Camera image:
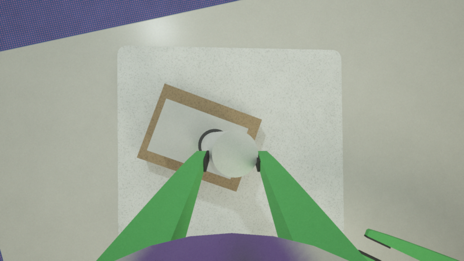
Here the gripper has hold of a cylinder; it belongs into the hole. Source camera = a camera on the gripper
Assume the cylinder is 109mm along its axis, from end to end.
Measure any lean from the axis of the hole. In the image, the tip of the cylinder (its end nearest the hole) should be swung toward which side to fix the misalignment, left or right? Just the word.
right
